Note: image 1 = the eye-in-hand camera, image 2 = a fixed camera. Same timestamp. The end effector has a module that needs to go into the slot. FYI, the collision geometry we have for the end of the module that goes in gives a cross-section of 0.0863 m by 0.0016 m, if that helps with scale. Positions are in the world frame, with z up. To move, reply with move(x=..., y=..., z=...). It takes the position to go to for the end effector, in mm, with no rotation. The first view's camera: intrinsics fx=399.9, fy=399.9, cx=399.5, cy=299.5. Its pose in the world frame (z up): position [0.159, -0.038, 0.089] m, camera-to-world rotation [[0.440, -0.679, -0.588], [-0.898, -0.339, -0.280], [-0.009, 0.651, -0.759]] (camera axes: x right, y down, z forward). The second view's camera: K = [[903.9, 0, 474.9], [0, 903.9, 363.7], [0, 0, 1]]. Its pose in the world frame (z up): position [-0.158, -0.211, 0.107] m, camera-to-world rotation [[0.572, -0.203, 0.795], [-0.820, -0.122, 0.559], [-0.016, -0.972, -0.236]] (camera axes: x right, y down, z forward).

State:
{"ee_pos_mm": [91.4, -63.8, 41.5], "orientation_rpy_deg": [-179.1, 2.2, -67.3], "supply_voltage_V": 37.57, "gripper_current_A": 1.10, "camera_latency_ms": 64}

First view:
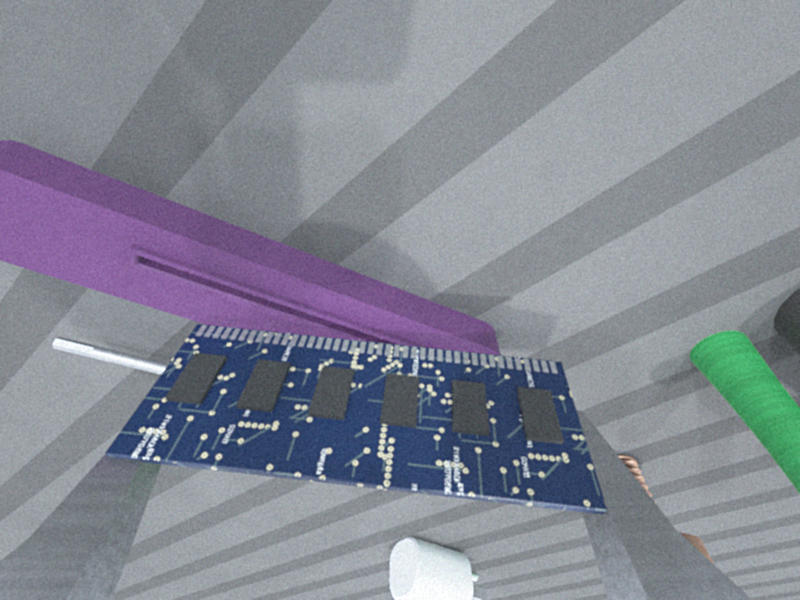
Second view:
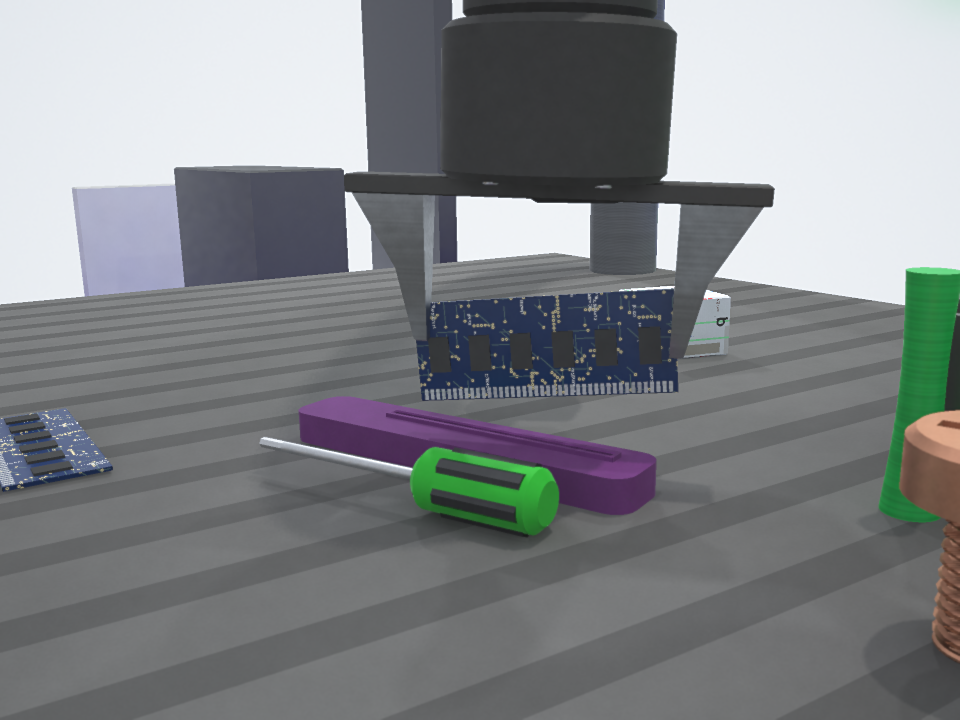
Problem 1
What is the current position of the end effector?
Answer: [91.4, -63.8, 41.5]
